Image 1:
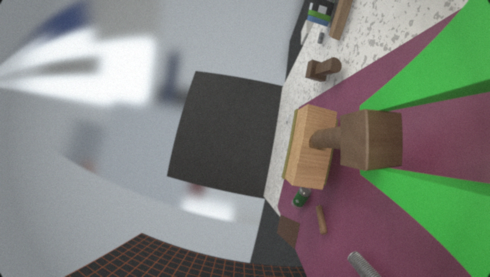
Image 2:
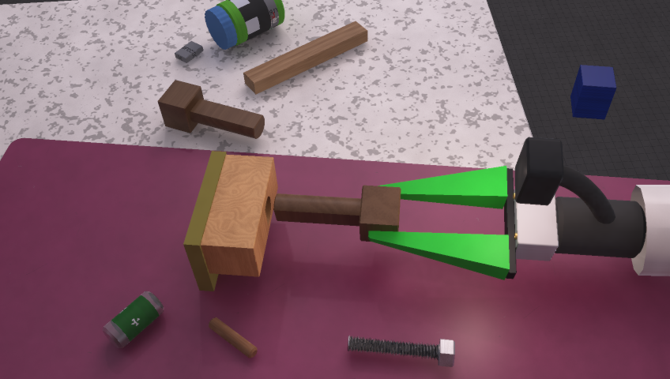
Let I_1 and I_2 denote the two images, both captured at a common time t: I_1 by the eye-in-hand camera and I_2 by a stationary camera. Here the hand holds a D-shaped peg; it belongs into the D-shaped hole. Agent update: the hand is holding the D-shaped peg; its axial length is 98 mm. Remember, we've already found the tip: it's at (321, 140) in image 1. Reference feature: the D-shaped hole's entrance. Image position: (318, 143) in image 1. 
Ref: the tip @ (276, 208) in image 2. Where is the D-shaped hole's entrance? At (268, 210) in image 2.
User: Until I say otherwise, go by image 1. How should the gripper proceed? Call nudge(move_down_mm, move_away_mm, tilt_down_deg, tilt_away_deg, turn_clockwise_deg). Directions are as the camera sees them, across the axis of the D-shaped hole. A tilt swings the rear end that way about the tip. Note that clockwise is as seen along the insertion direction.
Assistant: nudge(3.3, -0.5, 0, 0, 12)
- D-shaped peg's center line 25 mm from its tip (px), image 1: (331, 140)
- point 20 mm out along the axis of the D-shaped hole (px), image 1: (326, 143)
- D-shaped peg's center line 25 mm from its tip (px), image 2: (306, 210)
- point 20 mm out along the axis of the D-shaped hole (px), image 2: (292, 212)
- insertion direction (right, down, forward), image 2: [-0.99, -0.06, 0.09]
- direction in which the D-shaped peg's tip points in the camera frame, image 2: [-0.99, -0.06, 0.09]
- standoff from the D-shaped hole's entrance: 6.0 mm
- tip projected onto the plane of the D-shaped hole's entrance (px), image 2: (268, 207)
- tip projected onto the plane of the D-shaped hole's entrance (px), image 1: (319, 140)
